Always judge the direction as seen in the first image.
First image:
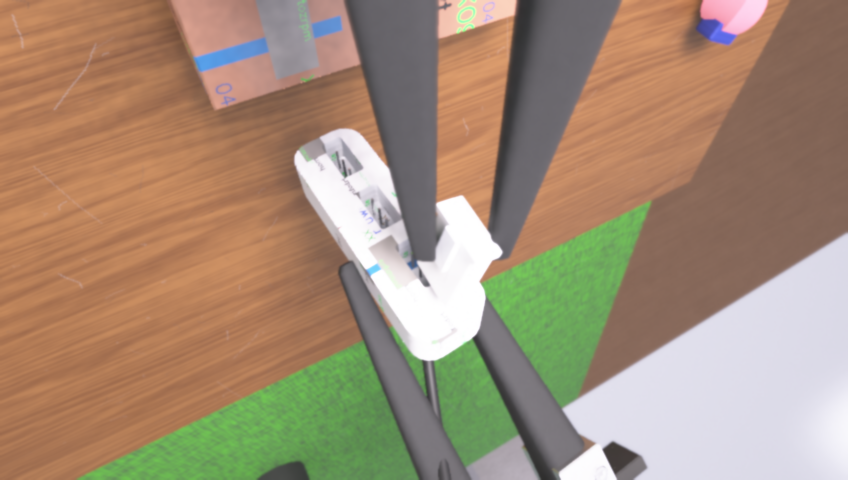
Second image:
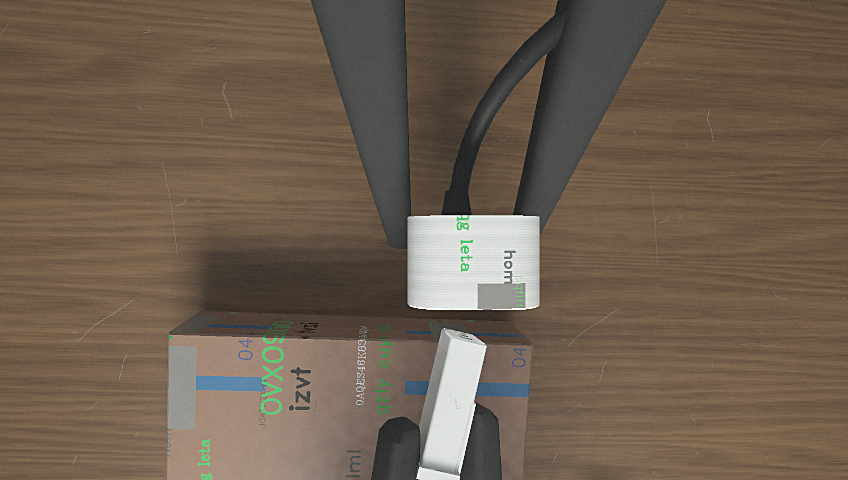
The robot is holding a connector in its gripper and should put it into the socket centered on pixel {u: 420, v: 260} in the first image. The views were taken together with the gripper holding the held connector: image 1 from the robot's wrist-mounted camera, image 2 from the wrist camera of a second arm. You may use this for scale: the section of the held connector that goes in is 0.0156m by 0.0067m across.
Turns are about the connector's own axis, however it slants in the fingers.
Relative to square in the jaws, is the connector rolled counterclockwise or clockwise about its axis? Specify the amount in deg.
Counterclockwise, 29.3°
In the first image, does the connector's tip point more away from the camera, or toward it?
Away
